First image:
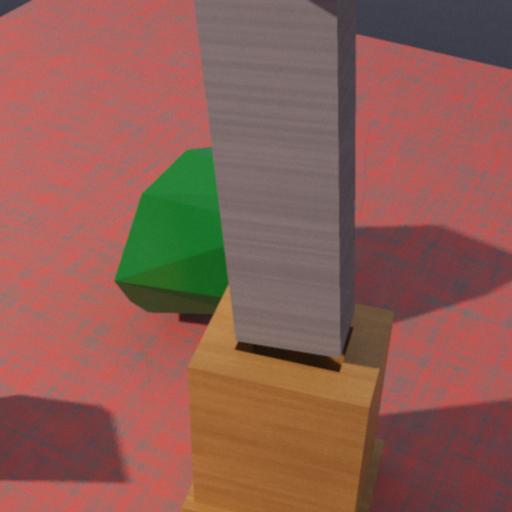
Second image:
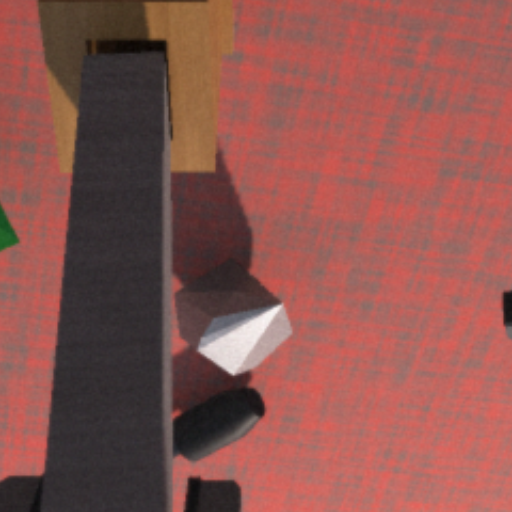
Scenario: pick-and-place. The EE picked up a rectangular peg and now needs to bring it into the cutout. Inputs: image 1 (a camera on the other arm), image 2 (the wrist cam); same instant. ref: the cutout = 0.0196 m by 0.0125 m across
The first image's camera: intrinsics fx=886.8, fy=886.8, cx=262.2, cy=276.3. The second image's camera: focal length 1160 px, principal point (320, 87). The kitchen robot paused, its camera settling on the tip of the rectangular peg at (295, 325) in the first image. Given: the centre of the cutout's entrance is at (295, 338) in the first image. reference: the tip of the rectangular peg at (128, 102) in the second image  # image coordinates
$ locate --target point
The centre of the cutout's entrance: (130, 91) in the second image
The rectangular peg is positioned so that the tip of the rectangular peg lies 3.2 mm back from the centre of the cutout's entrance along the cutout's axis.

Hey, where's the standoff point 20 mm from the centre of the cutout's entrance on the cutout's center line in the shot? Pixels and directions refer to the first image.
(299, 253)
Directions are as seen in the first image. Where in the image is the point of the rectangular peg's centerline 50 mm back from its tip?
(282, 83)
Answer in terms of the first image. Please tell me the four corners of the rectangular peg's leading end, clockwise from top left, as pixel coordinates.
(254, 295), (354, 310), (340, 358), (235, 340)
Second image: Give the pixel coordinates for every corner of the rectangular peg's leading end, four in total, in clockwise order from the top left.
(83, 55), (163, 51), (170, 146), (95, 150)
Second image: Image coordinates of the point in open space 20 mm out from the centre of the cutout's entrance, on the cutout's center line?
(117, 169)
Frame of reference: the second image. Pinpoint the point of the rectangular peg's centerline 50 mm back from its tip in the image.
(118, 356)
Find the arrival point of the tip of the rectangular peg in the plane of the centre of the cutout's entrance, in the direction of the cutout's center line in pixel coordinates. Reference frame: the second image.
(130, 91)
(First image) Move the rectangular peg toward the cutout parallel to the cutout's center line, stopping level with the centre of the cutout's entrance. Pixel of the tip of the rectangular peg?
(295, 338)
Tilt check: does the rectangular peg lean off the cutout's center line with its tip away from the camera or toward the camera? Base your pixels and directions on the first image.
away
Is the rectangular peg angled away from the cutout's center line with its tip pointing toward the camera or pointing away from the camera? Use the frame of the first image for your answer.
away
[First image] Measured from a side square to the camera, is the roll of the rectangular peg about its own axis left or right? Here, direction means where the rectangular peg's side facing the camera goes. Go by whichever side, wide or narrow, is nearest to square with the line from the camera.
left
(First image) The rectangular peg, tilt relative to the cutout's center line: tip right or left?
right
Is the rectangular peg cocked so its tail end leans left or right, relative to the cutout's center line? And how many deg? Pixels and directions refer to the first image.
left, 5°
